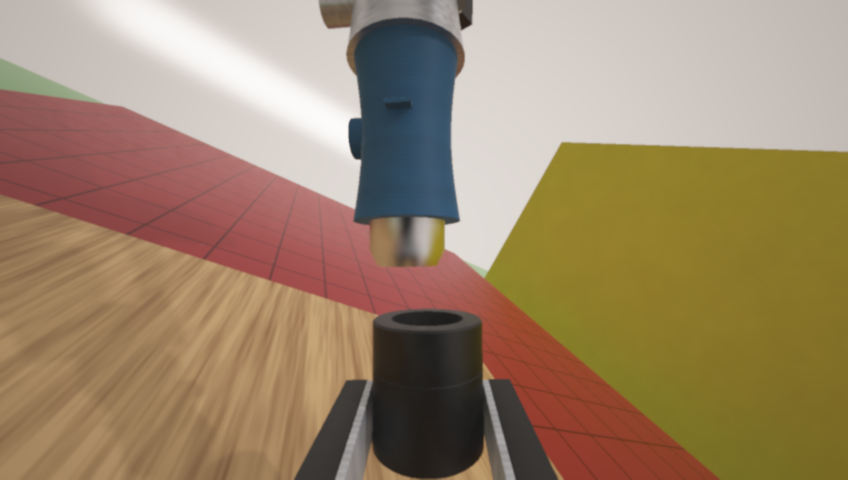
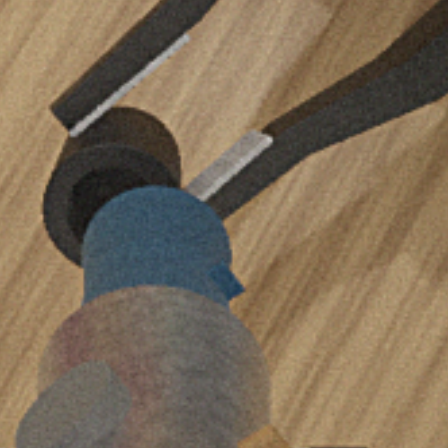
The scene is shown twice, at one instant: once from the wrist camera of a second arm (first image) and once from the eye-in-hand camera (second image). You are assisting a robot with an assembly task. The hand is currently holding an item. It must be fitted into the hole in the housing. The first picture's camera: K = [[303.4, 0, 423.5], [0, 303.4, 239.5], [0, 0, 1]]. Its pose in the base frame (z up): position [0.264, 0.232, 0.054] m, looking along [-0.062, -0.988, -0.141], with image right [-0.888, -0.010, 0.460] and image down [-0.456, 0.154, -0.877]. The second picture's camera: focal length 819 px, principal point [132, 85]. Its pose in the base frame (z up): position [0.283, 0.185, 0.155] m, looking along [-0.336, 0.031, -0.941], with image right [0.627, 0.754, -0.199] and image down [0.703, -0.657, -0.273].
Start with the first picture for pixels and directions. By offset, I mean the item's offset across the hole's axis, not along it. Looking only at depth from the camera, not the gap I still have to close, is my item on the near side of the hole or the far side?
It's on the near side.

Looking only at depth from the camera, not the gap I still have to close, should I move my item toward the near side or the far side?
Toward the far side.

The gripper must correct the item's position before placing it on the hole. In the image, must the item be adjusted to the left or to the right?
To the right

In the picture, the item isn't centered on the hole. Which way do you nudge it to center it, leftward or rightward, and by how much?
Rightward, 3.7 mm

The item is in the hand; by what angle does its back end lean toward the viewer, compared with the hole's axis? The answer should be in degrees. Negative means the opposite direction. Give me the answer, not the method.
0

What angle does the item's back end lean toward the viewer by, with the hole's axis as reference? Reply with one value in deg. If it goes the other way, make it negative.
0
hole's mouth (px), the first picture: [427, 317]
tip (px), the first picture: [407, 265]
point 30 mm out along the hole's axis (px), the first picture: [426, 171]
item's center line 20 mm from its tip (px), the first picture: [406, 158]
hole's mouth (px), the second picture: [112, 211]
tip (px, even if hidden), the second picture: [157, 232]
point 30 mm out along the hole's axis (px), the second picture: [96, 305]
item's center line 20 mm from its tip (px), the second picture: [155, 299]
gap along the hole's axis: 10.7 mm
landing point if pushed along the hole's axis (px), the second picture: [157, 204]
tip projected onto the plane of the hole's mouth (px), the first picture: [407, 324]
